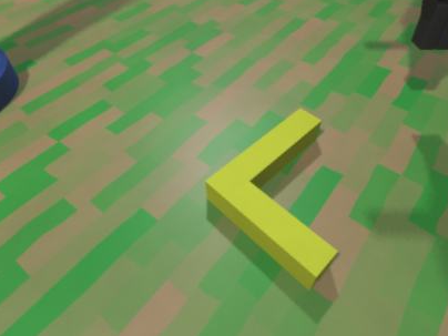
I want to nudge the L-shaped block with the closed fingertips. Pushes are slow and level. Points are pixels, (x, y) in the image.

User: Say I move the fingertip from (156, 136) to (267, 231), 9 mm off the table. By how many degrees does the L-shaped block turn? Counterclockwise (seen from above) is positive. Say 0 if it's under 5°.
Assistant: 44
